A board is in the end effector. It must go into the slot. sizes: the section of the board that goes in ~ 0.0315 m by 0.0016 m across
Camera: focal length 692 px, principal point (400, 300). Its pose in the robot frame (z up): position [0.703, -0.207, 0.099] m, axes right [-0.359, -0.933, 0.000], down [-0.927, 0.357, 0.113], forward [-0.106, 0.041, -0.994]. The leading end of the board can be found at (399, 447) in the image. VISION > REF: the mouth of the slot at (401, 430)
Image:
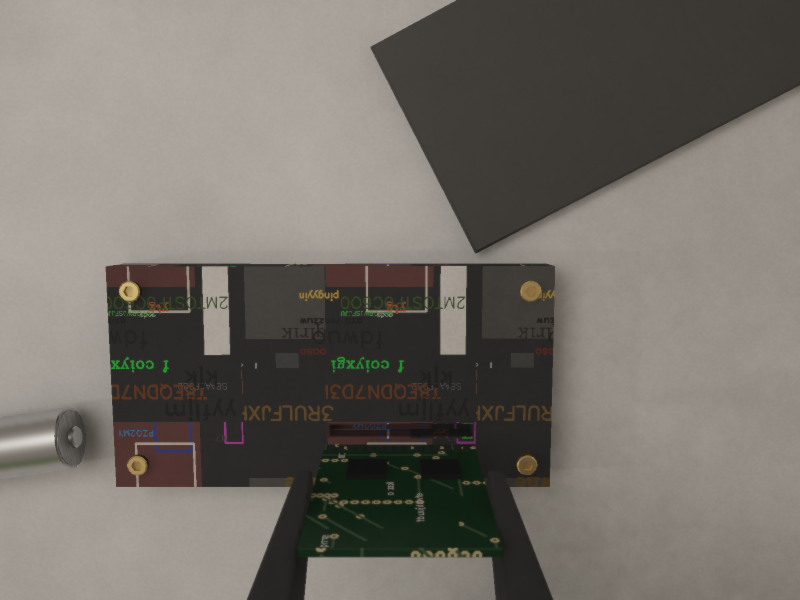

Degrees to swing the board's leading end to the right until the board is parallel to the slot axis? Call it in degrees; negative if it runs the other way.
0
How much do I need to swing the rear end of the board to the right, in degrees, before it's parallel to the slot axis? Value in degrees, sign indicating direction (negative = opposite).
0
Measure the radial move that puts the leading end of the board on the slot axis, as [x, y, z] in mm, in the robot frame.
[0.0, -0.3, 0.0]
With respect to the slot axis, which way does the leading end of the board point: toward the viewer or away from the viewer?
Toward
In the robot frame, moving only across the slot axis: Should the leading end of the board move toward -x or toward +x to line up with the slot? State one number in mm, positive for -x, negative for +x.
0
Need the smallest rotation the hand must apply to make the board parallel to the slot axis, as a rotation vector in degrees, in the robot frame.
[1, 4, 0]
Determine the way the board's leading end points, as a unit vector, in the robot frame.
[0.07, -0.02, -1.00]
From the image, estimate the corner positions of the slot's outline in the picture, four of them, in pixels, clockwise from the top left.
(329, 424), (473, 424), (473, 436), (329, 437)
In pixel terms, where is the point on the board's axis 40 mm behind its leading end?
(400, 549)
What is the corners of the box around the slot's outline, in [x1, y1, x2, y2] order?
[329, 424, 473, 437]
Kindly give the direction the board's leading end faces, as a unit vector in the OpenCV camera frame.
[0.00, -0.19, 0.98]
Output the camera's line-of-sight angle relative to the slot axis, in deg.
17°
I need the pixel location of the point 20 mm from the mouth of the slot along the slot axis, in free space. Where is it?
(401, 461)
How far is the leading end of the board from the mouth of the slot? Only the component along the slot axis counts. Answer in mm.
11 mm
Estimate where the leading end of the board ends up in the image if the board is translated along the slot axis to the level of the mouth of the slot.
(399, 431)
